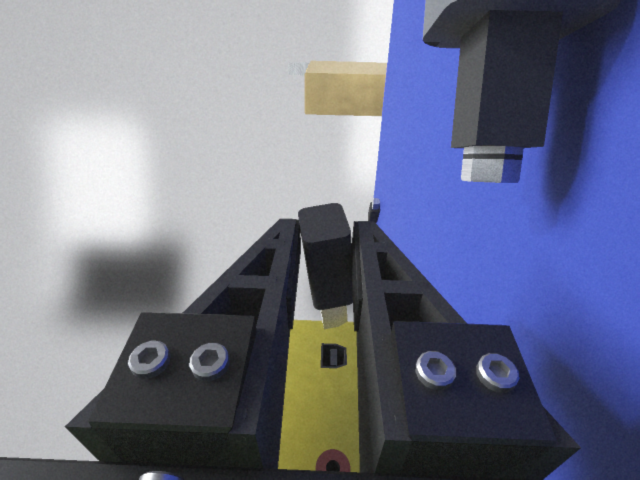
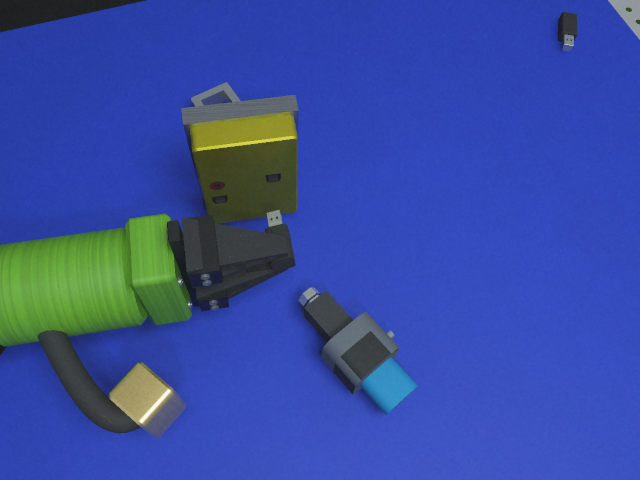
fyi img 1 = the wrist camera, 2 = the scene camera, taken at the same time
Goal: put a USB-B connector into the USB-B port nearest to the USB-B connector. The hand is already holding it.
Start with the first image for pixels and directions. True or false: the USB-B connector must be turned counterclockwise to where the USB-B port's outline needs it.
False
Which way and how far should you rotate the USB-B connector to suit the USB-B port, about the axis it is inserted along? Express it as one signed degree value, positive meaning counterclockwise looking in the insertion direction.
-11°
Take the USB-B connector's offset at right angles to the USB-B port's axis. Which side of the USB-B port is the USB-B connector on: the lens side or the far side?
the lens side
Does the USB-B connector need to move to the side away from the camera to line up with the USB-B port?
Yes
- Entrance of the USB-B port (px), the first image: [333, 355]
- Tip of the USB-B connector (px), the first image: [333, 316]
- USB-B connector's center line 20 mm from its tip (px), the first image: [328, 270]
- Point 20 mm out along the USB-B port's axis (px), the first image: [336, 321]
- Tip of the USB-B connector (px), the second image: [274, 214]
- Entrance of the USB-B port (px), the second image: [273, 178]
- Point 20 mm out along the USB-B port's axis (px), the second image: [278, 204]
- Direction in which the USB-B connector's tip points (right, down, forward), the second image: [-0.19, -0.82, 0.53]
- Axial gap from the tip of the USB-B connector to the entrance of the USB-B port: 26.8 mm
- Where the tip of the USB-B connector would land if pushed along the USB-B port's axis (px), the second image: [267, 177]
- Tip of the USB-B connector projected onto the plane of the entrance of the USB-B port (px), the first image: [330, 364]
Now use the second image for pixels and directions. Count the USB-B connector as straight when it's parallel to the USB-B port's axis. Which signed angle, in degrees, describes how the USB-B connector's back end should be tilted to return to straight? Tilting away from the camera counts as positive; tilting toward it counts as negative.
+6°
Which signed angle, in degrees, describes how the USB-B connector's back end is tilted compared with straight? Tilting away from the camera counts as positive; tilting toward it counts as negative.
-6°
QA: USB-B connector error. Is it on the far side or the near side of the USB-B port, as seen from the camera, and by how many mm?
Near side, 1.2 mm
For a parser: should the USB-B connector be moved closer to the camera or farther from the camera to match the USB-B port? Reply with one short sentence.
It should be moved farther from the camera.
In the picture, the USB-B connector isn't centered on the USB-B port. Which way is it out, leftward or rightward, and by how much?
Leftward, 3.5 mm
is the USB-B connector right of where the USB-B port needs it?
no
